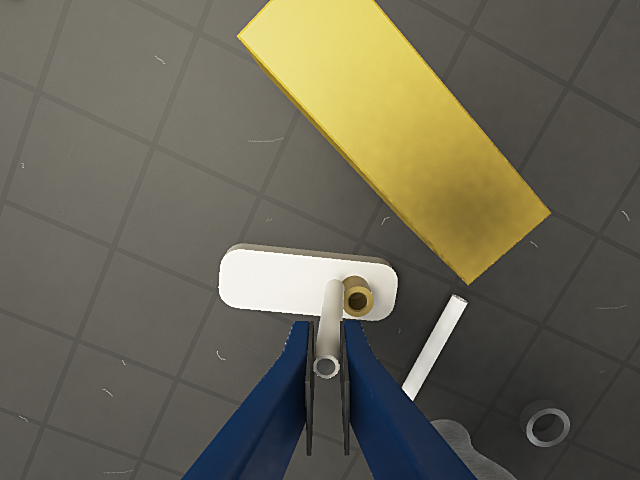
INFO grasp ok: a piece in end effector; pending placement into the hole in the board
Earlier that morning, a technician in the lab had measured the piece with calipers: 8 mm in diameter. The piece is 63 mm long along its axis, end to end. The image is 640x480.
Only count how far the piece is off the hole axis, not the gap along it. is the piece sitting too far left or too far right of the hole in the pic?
too far left
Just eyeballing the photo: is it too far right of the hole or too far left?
It's too far left.
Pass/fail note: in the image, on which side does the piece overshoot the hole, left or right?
Left
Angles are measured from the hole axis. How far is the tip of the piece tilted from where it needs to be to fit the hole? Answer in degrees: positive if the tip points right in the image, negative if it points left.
+7°
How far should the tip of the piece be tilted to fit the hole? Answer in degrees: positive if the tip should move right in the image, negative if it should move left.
-7°
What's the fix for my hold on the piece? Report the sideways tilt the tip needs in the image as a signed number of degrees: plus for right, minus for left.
-7°
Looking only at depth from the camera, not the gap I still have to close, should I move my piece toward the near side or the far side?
Toward the far side.
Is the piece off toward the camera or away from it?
toward
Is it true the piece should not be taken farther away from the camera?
No
